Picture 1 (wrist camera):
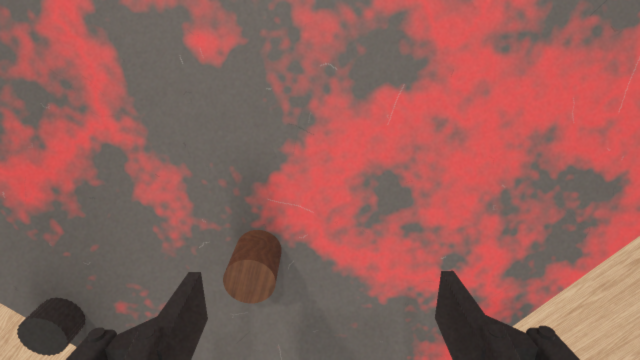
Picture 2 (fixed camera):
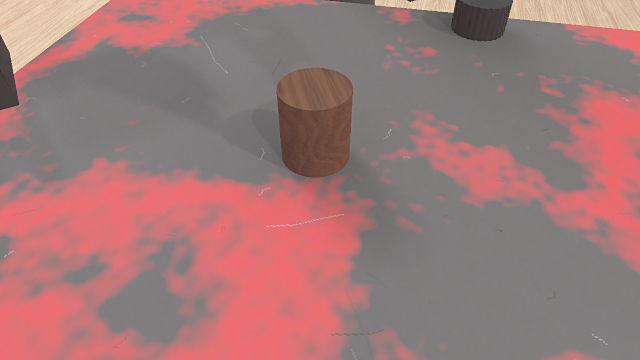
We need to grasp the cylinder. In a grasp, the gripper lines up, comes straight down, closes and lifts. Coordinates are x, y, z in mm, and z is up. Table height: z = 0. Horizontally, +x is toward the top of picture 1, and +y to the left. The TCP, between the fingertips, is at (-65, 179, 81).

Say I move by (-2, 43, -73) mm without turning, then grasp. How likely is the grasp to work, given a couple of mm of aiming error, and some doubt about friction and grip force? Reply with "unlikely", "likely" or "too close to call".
unlikely
